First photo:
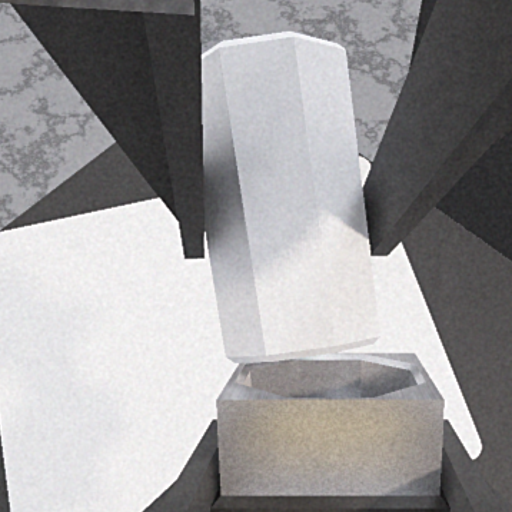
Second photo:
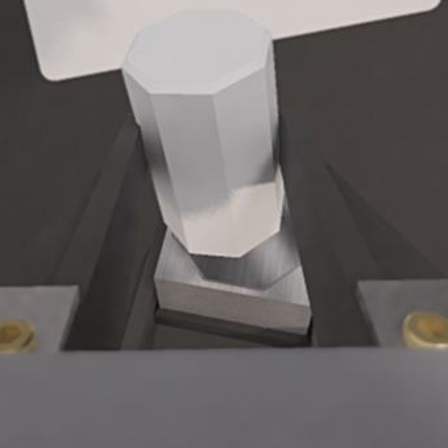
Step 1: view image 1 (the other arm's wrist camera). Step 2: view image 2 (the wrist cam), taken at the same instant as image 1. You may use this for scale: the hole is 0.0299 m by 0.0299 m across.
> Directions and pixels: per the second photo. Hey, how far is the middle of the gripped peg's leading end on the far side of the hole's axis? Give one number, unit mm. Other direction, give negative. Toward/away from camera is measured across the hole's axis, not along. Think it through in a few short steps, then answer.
The second photo: leading end at (225, 210), hole at (243, 221)
The first photo: leading end at (305, 351), hole at (330, 372)
Let g be the gap along the axis, d the offset away from the second photo's camera, and s the offset to the right in the second photo
s ≈ -4.4 mm
In the second photo it looks 2.3 mm out along the axis: 0.51 g + 0.86 d + 0.03 s = 2.3
In the first photo it looks 3.8 mm out along the axis: 0.97 g + 0.23 d + 0.03 s = 3.8
Solving: g = 3.9 mm, d = 0.5 mm
Final answer: +0.5
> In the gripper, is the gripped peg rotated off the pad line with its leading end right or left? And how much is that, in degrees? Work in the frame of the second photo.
6° right
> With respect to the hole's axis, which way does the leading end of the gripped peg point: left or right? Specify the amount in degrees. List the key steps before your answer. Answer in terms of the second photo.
Leading end at (225, 210)
30 mm back along its center line: (207, 112)
If it were straight, that would be at (225, 126)
The difference has a component of 18.0 px left
At about 5.13 px/mm, that's 18.0 / 5.13 = 3.5 mm
Its back end leans asin(3.5 / 30) = 7° that way, so its leading end points right
Final answer: 7° right
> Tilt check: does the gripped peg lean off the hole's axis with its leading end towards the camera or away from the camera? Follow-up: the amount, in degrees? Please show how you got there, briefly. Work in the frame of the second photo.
If it were straight, the gripped peg would be seen about 32° from end-on
It's seen about 40° from end-on
Its back end leans 40 - 32 = 8° away from the camera, so its leading end points towards the camera
Final answer: 8° towards
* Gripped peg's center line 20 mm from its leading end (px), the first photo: (288, 234)
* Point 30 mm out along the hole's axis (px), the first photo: (330, 193)
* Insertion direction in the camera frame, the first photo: [0.00, 0.96, 0.29]
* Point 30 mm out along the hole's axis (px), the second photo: (247, 142)
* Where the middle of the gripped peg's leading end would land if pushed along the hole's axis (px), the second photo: (225, 219)
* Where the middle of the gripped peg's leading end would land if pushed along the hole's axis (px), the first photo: (305, 373)
